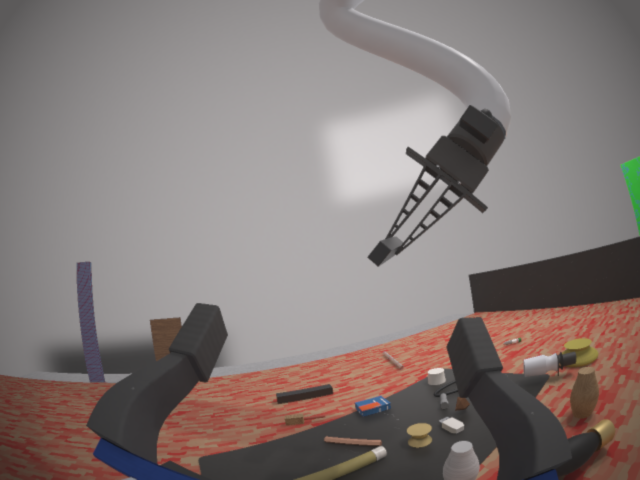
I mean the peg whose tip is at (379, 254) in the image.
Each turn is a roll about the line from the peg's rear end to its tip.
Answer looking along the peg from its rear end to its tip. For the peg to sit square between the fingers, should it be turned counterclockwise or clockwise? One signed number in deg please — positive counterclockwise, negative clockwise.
0

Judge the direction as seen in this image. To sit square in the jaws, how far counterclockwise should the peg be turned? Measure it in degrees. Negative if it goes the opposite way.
0
